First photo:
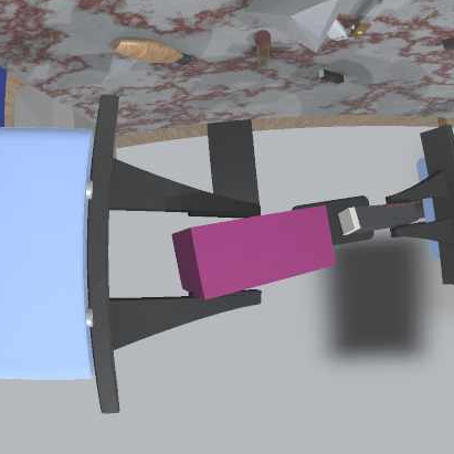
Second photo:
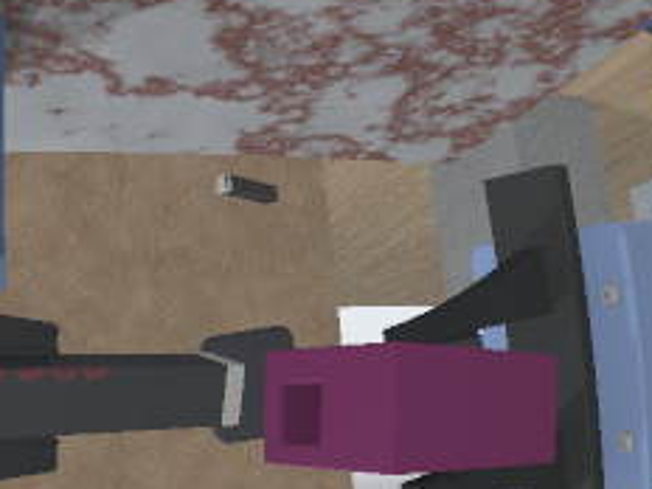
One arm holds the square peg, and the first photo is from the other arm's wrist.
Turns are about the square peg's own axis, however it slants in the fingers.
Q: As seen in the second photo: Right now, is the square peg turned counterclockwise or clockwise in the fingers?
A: Clockwise
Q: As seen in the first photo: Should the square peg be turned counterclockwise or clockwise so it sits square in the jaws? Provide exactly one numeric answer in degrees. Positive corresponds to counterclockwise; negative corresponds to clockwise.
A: -13
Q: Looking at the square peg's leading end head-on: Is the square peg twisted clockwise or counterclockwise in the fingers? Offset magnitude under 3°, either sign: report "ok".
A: Counterclockwise
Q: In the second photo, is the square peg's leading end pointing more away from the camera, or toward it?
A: Away
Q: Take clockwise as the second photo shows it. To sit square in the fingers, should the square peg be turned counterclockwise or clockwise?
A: Counterclockwise
